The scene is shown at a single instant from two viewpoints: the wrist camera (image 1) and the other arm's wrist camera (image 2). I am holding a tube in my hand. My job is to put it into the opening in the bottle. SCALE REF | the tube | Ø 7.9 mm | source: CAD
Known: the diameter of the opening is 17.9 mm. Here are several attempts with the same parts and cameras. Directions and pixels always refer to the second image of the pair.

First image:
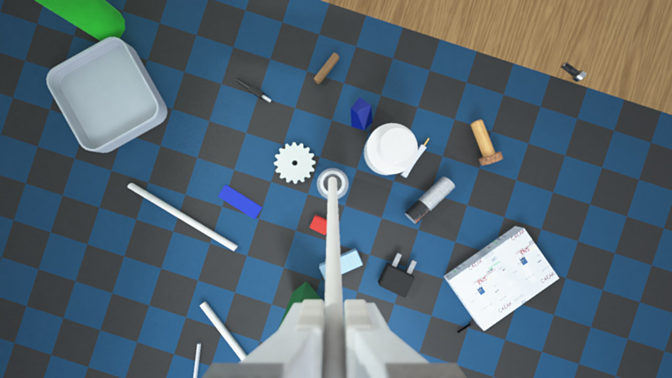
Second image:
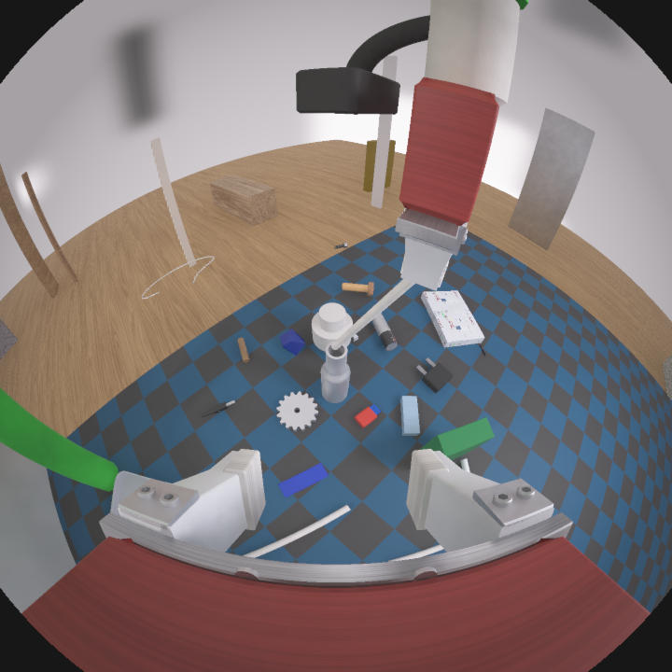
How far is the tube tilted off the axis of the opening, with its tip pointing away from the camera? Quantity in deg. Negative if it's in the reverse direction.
+12

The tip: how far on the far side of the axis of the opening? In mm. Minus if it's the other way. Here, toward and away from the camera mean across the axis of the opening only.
+1
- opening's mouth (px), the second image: [336, 350]
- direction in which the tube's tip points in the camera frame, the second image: [-0.42, 0.40, 0.81]

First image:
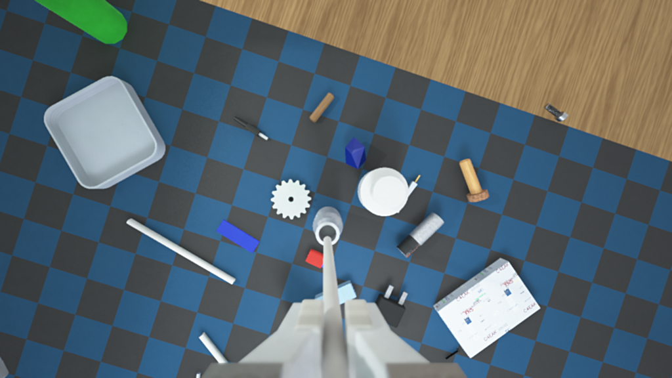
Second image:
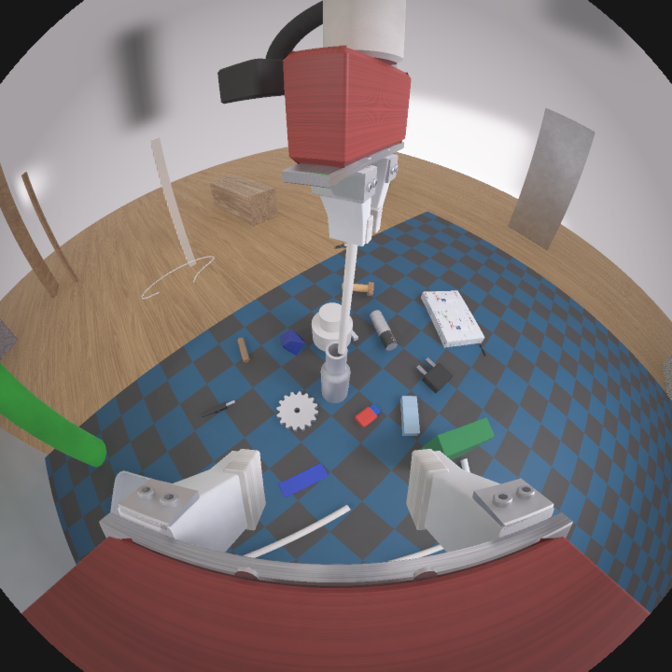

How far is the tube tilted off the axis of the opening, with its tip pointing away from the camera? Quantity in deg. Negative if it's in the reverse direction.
-1

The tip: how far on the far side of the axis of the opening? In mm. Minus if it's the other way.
-3
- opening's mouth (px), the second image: [336, 350]
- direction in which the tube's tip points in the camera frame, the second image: [-0.05, 0.63, 0.77]

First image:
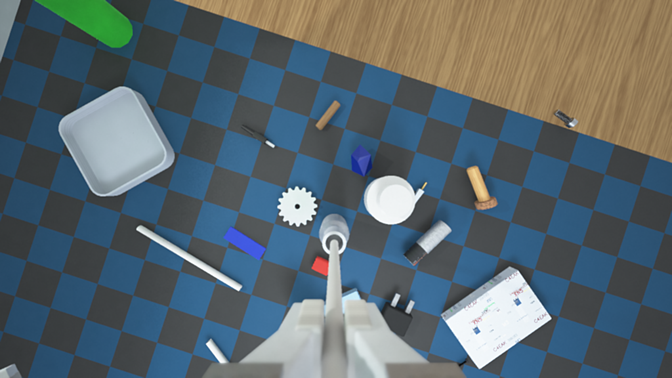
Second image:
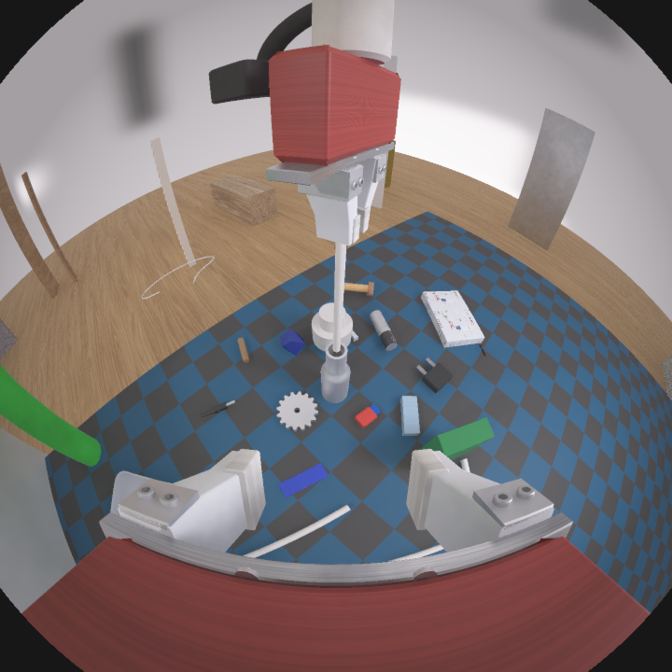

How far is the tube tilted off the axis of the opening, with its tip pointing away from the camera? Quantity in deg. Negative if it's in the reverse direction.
0

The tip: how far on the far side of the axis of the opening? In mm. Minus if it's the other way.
0
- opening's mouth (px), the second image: [336, 350]
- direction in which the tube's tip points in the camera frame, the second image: [-0.02, 0.62, 0.78]

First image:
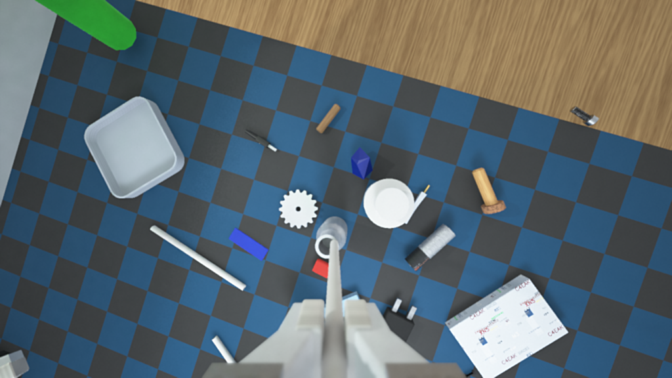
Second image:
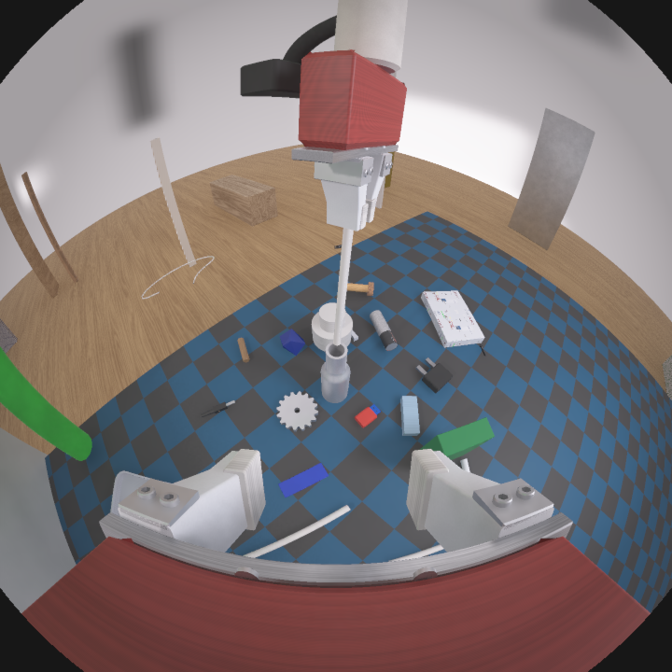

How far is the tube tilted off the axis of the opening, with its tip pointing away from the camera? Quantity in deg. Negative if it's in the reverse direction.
-4

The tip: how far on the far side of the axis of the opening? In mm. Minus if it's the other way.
+8
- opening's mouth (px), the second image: [336, 350]
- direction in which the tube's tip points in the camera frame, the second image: [-0.06, 0.67, 0.74]

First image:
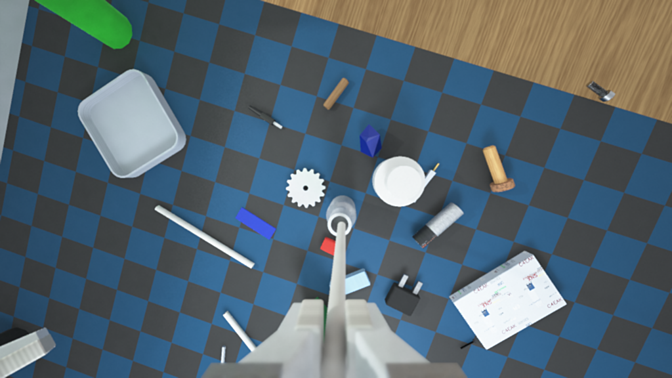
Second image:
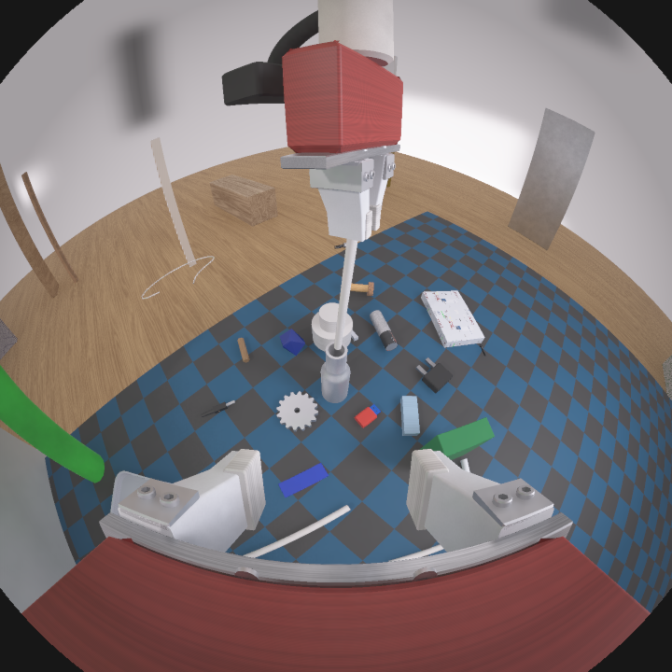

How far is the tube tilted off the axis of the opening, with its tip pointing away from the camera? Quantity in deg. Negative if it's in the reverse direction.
0

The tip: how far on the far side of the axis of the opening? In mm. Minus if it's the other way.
+2
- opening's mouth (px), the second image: [336, 350]
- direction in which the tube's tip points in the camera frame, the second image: [-0.08, 0.61, 0.79]

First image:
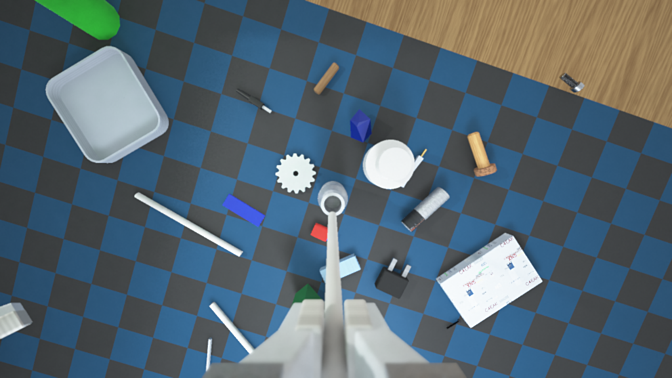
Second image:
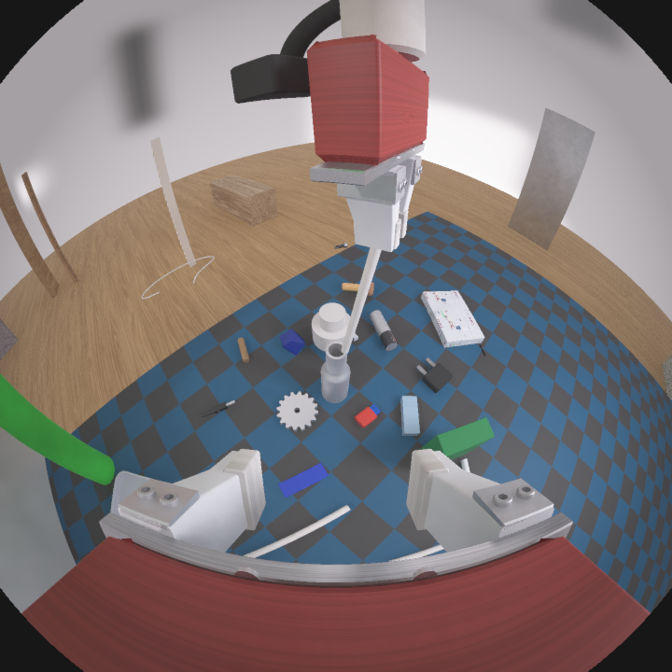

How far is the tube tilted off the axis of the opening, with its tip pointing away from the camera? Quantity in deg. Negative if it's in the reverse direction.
+2

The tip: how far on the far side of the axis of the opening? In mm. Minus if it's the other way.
-4
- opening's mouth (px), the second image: [336, 350]
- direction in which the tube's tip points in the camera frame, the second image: [-0.14, 0.58, 0.81]
